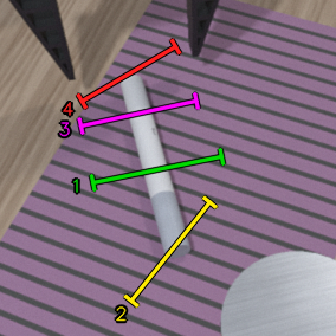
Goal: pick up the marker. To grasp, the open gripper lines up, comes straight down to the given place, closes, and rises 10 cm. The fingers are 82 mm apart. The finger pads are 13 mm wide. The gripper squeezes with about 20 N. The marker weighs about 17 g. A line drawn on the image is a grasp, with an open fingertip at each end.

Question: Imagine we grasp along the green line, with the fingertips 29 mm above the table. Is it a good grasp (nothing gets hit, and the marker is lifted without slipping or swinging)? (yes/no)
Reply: no
